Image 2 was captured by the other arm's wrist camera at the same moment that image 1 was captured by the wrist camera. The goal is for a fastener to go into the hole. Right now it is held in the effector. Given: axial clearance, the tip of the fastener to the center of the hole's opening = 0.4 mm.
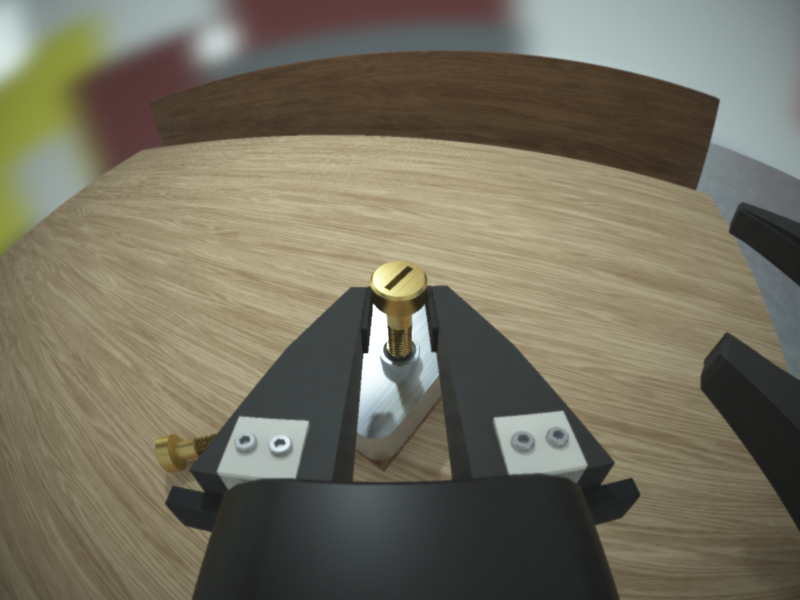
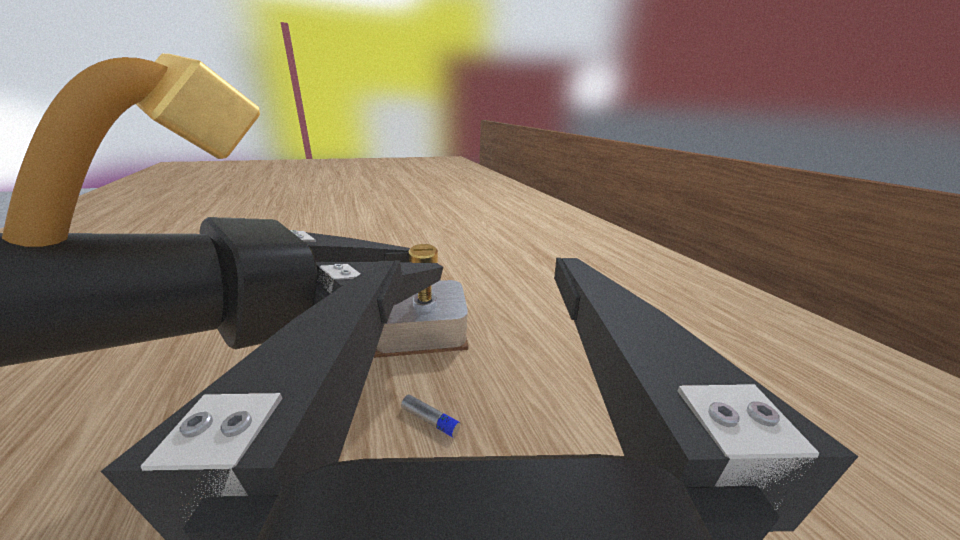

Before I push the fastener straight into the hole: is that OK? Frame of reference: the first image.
Yes. It's lined up and straight, so guide it straight in.
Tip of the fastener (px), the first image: [399, 348]
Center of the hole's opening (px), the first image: [399, 349]
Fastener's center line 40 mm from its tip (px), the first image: [399, 291]
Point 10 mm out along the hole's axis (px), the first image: [399, 337]
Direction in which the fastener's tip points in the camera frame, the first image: [0.00, 0.69, 0.73]
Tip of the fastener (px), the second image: [425, 297]
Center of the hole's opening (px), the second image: [424, 298]
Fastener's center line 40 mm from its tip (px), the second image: [423, 258]
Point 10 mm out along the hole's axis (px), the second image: [424, 288]
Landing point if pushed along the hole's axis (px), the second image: [425, 298]
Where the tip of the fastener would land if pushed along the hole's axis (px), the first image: [399, 348]
